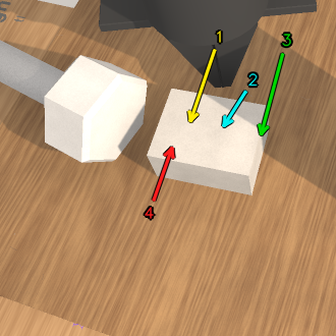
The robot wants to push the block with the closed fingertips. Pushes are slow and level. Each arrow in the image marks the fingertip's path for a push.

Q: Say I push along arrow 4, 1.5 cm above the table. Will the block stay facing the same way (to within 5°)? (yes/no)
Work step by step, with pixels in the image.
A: The push goes from [153, 199] to [171, 148].
In the image, it goes mostly up.
The center of mass is at [211, 141].
The push's line passes left of the center of mass.
Pushing up, left of the center of mass, turns it clockwise.
Answer: no
